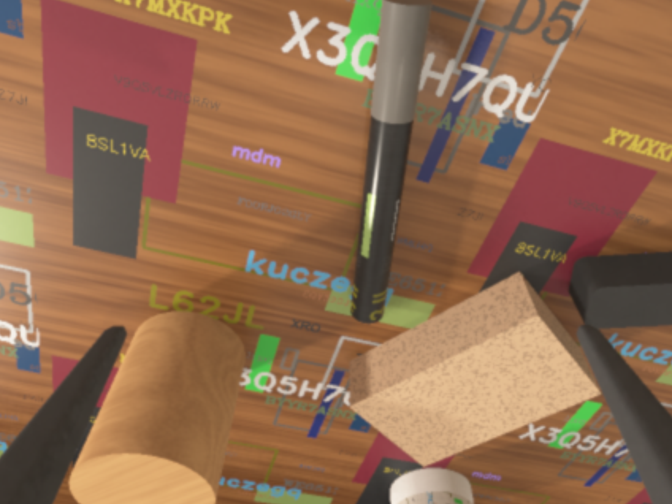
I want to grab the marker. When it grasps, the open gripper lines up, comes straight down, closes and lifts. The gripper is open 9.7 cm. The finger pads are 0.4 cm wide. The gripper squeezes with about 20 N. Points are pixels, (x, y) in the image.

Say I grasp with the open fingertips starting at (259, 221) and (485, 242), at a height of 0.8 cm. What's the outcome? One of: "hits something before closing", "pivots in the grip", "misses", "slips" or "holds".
holds
